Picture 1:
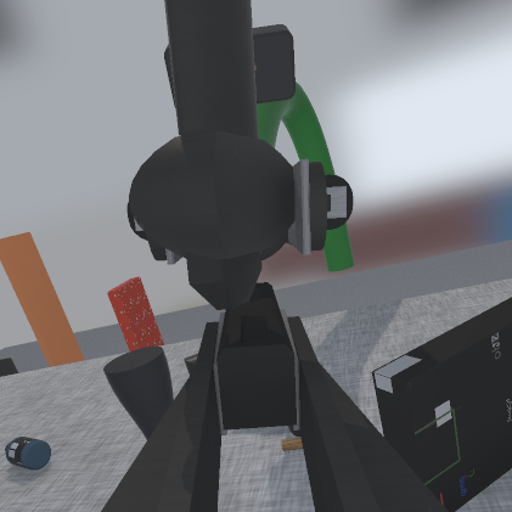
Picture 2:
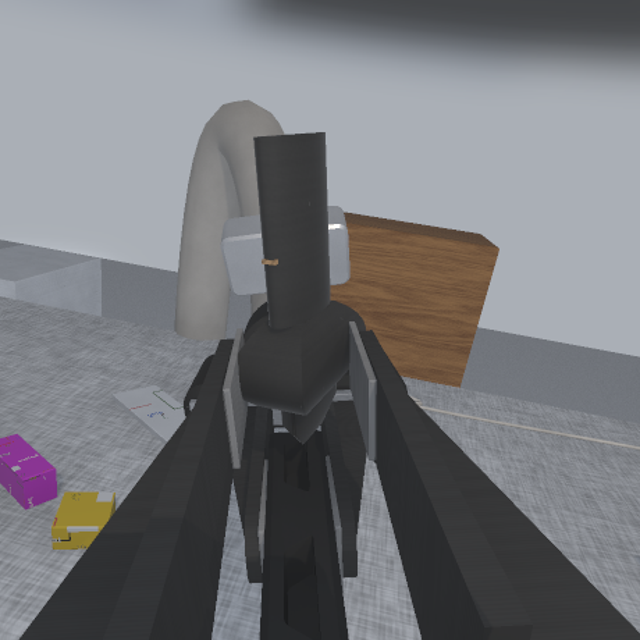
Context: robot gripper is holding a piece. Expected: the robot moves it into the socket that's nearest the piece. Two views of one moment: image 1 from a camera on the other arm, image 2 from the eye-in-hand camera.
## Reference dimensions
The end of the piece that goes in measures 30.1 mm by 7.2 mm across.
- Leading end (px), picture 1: (235, 304)
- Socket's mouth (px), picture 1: (254, 326)
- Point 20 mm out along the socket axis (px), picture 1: (249, 254)
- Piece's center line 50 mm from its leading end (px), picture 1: (218, 92)
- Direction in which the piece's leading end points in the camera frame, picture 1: [0.06, 0.95, 0.31]
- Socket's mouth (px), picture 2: (295, 461)
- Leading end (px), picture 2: (308, 432)
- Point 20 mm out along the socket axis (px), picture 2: (291, 405)
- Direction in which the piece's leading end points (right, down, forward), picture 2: [0.06, 0.90, 0.42]
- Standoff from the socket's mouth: 8 mm
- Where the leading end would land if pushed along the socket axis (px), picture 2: (309, 452)
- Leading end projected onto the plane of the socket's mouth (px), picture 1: (237, 332)
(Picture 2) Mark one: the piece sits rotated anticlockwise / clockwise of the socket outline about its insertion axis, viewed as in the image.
clockwise
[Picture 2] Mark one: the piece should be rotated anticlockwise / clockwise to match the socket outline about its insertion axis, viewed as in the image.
anticlockwise
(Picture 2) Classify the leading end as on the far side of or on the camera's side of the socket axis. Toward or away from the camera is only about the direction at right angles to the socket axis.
Far side
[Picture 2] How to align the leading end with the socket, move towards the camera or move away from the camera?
Towards
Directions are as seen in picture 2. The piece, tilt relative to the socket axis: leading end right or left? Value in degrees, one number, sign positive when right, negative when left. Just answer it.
0
